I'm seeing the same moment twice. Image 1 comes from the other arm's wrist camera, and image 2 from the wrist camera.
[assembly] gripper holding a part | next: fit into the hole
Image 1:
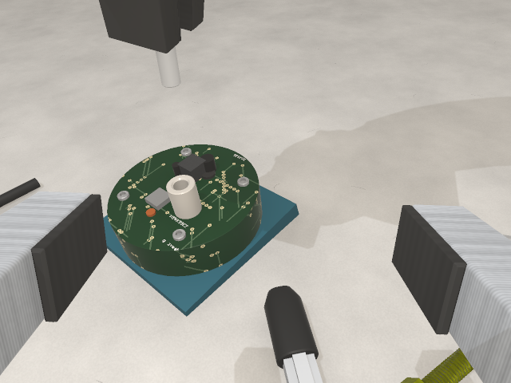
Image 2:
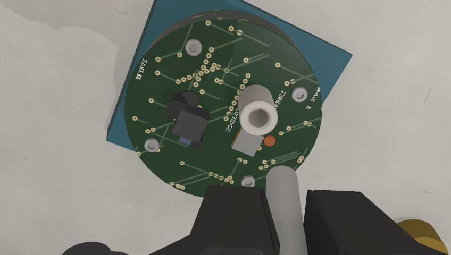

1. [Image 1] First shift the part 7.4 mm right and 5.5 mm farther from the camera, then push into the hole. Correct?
No. That move goes the wrong way. Swing the part's back end 5 deg left and 4 deg closer to the camera, pivoting on its leading end. Move the part 7.4 mm left and 5.5 mm farther from the camera. Then push it straight in.
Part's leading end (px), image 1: (171, 84)
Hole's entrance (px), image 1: (180, 183)
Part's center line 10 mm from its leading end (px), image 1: (166, 55)
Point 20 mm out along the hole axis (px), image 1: (169, 148)
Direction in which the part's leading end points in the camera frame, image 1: [0.03, 0.78, 0.62]
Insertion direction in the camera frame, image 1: [0.09, 0.72, 0.69]
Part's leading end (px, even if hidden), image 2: (281, 177)
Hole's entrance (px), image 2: (258, 119)
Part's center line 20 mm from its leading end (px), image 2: (285, 239)
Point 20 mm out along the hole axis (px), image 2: (264, 148)
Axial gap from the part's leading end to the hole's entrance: 49.5 mm
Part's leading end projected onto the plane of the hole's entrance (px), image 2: (261, 93)
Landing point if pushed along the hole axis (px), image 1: (199, 187)
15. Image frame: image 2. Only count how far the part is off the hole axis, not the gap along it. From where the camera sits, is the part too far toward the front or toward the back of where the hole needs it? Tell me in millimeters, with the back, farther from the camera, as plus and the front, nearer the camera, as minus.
-8.9 mm
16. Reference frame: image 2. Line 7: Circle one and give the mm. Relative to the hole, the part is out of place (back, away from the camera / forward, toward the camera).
Forward, toward the camera, 8.9 mm
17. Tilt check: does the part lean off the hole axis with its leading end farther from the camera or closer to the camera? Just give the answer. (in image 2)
Farther
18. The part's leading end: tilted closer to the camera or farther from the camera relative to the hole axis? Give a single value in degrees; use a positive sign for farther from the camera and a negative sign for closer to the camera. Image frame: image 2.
3
